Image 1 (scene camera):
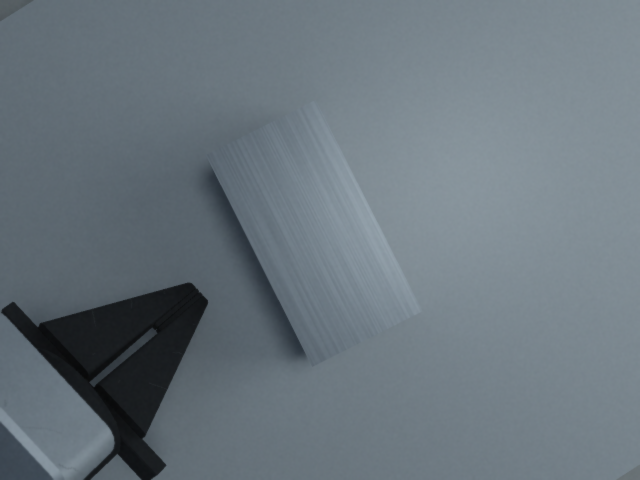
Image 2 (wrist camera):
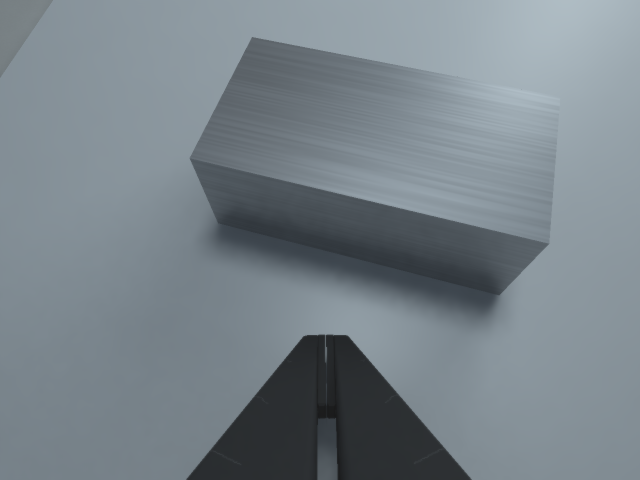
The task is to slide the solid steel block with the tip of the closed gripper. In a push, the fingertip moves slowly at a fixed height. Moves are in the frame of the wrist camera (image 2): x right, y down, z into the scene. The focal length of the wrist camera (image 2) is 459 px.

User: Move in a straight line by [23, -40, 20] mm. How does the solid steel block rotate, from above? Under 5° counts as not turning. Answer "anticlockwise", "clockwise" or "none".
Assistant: anticlockwise

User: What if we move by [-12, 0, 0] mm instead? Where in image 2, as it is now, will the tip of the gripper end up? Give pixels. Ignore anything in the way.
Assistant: [284, 340]

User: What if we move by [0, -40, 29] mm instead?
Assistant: [324, 209]

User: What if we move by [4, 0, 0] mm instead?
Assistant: [338, 340]

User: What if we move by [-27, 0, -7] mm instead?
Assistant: [229, 344]

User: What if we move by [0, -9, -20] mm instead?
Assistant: [326, 323]

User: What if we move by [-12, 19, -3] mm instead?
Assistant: [283, 410]
